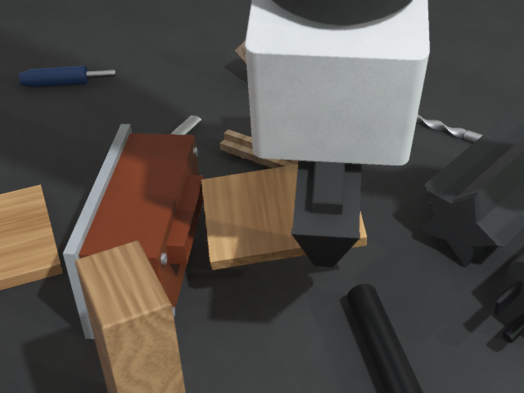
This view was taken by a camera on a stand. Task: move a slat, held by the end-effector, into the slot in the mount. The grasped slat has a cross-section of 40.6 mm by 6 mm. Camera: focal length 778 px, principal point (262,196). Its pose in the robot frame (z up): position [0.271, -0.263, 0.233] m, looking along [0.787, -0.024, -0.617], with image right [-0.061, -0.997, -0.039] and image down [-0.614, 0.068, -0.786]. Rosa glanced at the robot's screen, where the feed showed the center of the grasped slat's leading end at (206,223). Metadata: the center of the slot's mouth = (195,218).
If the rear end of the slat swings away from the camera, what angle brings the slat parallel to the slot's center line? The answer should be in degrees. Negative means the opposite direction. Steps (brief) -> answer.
If it were straight, the slat would be seen about 80° from end-on
It's seen about 86° from end-on
Its rear end leans 86 - 80 = 6° away from the camera, so its tip points towards the camera
Answer: -6

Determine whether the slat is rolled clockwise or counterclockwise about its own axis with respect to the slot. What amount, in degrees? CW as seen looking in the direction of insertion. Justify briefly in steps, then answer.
Across its tip, its midline runs from (202,183) to (211,266)
Matched to the slot, that would run from (204,193) to (208,256)
So it's rolled about 16° counterclockwise
Answer: counterclockwise, 16 deg

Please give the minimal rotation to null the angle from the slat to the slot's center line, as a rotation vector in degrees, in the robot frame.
[5, -1, -12]

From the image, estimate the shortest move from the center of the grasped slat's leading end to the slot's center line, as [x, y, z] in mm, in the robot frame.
[1.5, -0.3, 1.4]

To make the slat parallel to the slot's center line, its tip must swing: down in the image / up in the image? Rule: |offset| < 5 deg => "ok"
up

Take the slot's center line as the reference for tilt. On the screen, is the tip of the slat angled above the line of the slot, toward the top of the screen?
No

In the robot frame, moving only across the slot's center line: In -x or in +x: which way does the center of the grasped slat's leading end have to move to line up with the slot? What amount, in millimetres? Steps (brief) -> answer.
Move down in the image ≈ -2.0 mm, along [-0.64, 0.11, -0.76]
Move away from the camera ≈ 0.3 mm, along [0.75, -0.12, -0.65]
x: -2.0 × -0.64 + 0.3 × 0.75 = 1.5 mm
Answer: +x, 1.5 mm

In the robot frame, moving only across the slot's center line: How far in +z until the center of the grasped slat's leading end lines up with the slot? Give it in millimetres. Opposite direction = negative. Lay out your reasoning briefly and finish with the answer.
Move down in the image ≈ -2.0 mm, along [-0.64, 0.11, -0.76]
Move away from the camera ≈ 0.3 mm, along [0.75, -0.12, -0.65]
z: -2.0 × -0.76 + 0.3 × -0.65 = 1.3 mm
Answer: 1.3

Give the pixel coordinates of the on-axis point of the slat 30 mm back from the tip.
(279,211)

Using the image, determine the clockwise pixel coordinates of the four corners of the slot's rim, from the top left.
(203,179), (204,193), (187,259), (185,245)

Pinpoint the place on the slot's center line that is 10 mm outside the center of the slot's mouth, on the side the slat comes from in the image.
(219,218)

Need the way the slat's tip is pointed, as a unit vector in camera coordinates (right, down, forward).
[-0.99, 0.16, -0.01]

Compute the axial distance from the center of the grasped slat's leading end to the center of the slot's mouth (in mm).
4.6 mm

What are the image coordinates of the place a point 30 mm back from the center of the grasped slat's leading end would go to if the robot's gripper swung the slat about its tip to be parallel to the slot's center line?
(280,226)

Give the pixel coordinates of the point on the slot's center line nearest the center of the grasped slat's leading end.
(206,218)

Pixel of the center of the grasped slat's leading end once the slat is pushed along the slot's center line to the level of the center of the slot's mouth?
(195,223)

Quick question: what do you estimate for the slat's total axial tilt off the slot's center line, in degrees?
13 deg
